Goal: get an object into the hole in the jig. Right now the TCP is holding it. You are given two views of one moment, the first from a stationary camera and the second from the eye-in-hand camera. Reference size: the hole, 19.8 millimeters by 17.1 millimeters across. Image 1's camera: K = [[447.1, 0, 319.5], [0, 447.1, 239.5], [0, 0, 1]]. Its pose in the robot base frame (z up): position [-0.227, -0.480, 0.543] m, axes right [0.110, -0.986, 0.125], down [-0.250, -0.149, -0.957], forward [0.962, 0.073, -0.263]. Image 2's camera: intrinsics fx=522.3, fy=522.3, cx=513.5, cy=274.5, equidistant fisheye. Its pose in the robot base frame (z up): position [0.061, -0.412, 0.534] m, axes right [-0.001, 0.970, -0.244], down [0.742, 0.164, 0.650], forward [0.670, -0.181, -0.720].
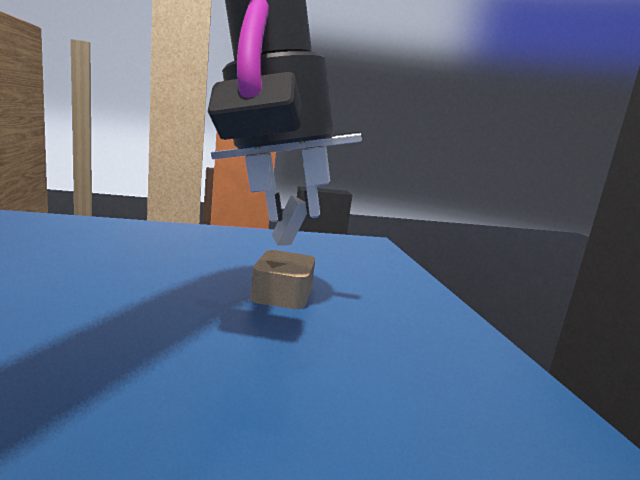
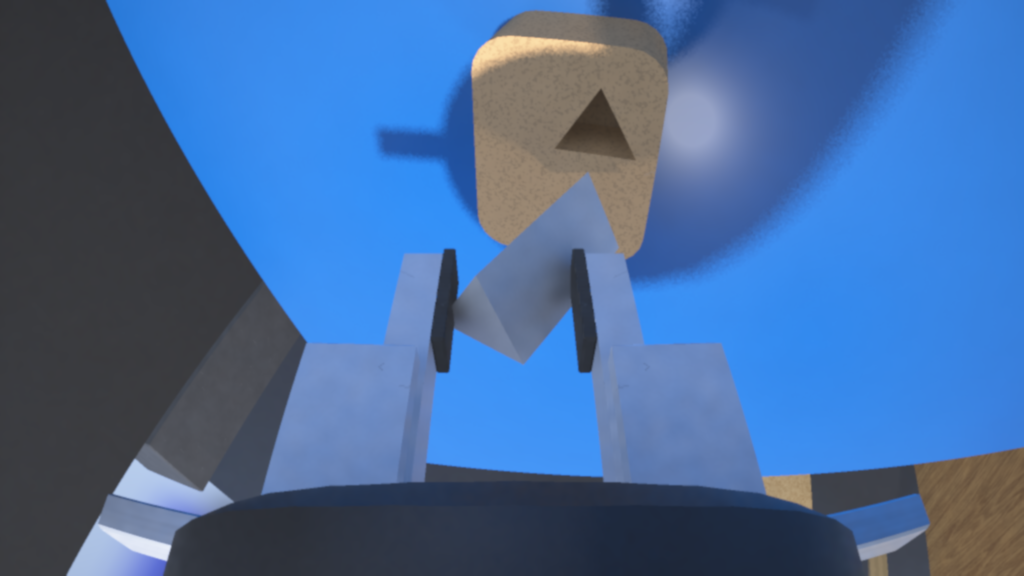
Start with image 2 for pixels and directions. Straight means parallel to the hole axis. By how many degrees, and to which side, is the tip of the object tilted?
19° to the right
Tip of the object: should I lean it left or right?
Left.
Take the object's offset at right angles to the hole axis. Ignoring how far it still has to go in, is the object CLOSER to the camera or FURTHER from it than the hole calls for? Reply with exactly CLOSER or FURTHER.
FURTHER
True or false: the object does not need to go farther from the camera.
True
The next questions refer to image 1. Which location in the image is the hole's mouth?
(275,264)
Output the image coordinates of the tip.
(280,241)
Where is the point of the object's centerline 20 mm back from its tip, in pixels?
(290,221)
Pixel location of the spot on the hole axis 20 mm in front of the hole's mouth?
(277,240)
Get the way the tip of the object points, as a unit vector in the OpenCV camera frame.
[-0.45, 0.85, 0.28]
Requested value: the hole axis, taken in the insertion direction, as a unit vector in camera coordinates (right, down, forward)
[-0.13, 0.96, 0.26]
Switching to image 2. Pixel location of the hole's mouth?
(597,133)
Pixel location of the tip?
(583,213)
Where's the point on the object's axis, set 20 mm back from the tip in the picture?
(536,262)
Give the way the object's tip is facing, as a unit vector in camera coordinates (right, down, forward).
[0.55, -0.55, 0.62]
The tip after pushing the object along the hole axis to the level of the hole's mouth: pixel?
(592,178)
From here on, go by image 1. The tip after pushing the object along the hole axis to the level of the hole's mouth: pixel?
(278,259)
